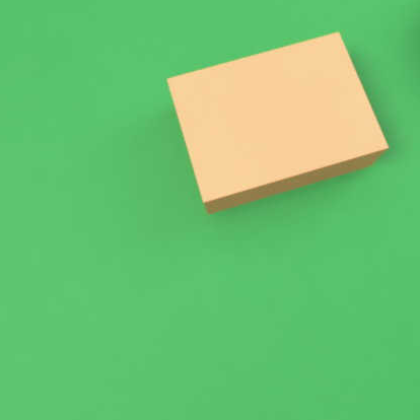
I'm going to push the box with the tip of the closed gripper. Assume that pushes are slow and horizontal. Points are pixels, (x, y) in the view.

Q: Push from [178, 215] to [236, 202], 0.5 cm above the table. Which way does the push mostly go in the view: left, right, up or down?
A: right

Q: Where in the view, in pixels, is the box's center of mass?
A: [272, 124]

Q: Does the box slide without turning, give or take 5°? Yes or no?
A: No
